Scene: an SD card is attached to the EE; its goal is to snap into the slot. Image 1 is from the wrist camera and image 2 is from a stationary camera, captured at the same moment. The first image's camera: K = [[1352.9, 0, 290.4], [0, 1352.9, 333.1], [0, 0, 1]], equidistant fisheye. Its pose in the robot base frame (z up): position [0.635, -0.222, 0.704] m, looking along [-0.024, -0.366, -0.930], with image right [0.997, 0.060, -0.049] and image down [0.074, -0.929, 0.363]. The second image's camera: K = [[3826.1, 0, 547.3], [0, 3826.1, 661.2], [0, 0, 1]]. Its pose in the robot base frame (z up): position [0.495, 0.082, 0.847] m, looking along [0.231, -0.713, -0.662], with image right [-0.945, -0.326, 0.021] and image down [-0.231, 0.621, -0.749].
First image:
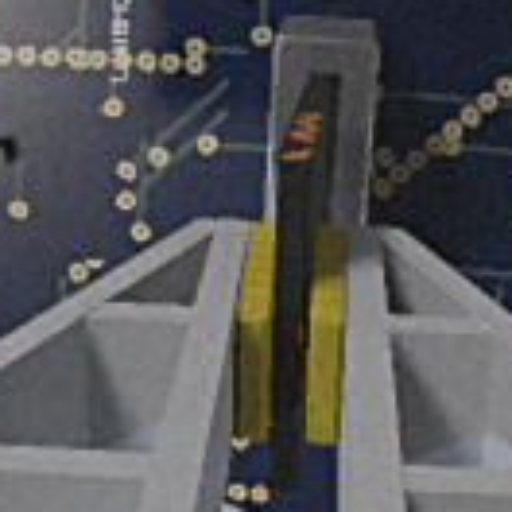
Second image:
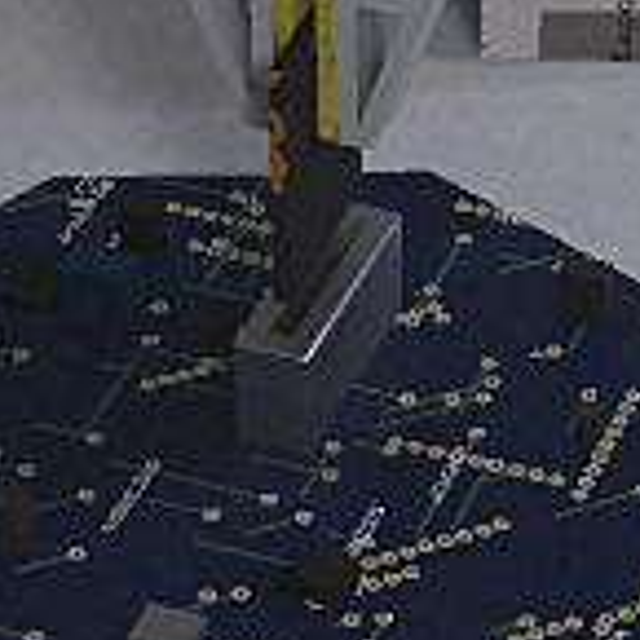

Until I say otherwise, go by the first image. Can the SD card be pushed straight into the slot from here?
No. Swing the SD card's back end 2° away from the viewer, pivoting on its leading end. Then push it straight in.
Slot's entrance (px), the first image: (315, 205)
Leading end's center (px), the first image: (311, 216)
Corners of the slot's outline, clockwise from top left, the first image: (308, 72), (341, 74), (322, 330), (291, 328)
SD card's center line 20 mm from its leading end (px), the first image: (297, 280)
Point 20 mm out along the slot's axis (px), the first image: (307, 274)
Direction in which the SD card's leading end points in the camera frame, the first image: [0.07, -0.32, 0.94]
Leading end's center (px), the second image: (319, 243)
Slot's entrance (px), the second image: (319, 275)
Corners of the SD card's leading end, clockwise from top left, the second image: (346, 182), (362, 186), (291, 306), (274, 302)
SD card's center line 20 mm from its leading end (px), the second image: (316, 102)
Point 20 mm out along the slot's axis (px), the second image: (316, 132)
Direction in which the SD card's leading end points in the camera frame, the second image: [-0.03, 0.72, 0.69]
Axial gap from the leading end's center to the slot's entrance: 4.9 mm
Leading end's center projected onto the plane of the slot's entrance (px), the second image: (320, 277)
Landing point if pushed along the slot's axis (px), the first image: (313, 201)
